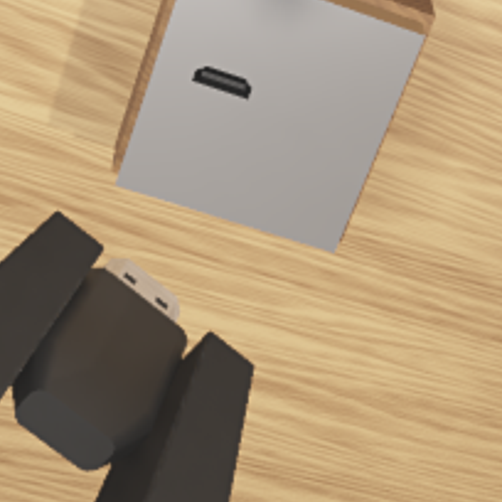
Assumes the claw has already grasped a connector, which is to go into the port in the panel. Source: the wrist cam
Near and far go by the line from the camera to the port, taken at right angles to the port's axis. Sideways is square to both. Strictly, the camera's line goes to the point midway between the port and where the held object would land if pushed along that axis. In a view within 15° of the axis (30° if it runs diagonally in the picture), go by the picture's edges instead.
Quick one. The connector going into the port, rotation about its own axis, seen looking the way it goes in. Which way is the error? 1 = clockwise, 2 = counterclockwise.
1
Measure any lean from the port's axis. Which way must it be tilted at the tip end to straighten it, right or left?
left
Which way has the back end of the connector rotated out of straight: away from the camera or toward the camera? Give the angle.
Toward the camera, 4°
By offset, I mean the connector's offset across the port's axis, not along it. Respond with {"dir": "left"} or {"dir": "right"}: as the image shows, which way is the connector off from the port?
{"dir": "left"}
